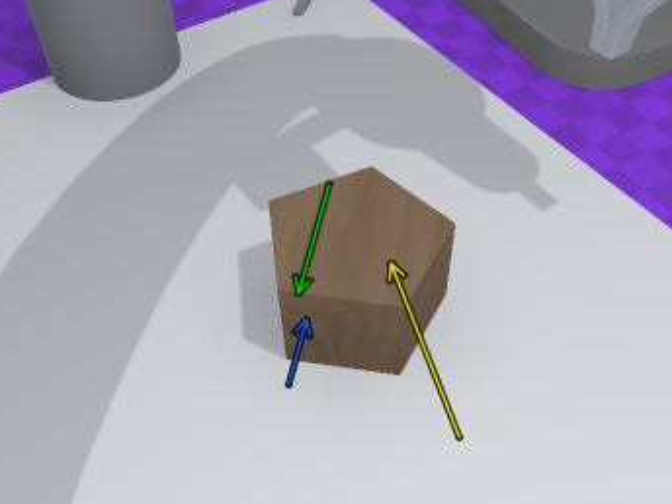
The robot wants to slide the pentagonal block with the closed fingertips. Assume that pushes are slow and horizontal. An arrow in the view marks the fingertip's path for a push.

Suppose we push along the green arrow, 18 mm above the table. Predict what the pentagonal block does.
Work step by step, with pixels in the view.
The push goes from (329, 183) to (298, 292).
In the view, it goes mostly down.
The center of mass is at (355, 271). Projected to the push's height, it's at (355, 278).
The push's line passes left of the center of mass.
Pushing down, left of the center of mass, turns it counterclockwise.
Answer: It slides, and turns counterclockwise by about 30° (seen from above).
